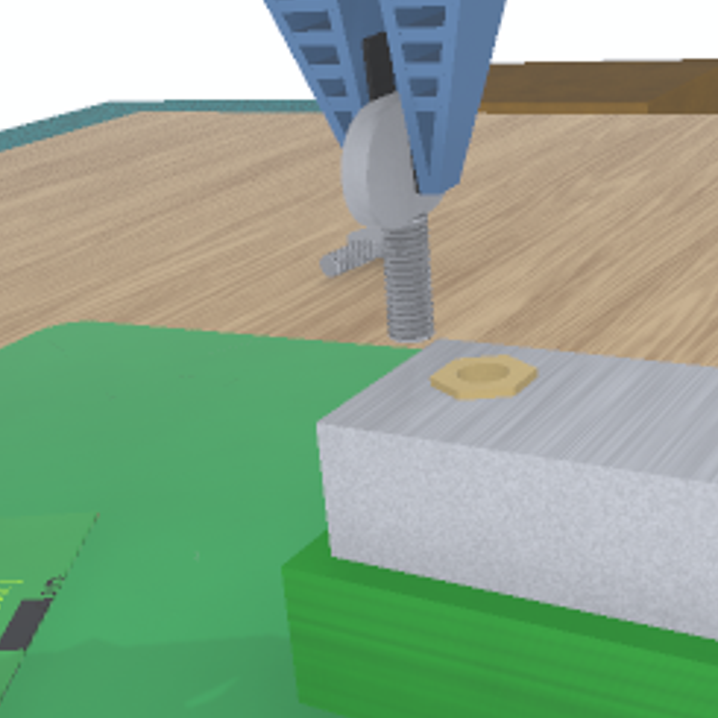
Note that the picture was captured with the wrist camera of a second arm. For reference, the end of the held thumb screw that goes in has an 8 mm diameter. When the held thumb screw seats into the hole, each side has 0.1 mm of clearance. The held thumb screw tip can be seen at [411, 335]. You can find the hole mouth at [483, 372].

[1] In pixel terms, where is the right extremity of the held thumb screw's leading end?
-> [434, 333]
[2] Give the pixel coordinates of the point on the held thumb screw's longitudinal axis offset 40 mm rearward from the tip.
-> [396, 97]
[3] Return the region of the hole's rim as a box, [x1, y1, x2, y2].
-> [456, 363, 510, 382]
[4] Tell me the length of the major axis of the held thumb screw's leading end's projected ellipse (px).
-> 46 px
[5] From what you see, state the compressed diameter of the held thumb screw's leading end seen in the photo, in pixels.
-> 17 px
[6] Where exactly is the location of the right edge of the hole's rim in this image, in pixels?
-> [510, 370]
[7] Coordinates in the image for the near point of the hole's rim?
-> [484, 382]
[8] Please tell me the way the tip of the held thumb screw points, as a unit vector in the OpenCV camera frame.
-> [0.08, 0.94, 0.34]
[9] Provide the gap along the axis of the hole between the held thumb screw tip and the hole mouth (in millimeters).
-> 0.3 mm
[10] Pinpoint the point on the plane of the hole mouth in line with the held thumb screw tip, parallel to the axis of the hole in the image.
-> [411, 337]
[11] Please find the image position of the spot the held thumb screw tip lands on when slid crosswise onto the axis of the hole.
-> [483, 370]
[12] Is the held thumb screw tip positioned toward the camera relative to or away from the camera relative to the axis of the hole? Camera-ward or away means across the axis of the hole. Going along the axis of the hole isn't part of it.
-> away
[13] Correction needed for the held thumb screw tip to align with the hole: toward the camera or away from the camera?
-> toward
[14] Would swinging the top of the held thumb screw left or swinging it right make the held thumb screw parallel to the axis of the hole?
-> left
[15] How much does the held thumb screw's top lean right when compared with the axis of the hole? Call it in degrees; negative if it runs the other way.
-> 2
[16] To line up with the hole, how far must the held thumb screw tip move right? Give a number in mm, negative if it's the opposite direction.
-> 10.8
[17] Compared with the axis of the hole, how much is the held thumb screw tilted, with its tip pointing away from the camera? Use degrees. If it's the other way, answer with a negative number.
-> 2
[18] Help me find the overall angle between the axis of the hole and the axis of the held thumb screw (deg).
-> 3°
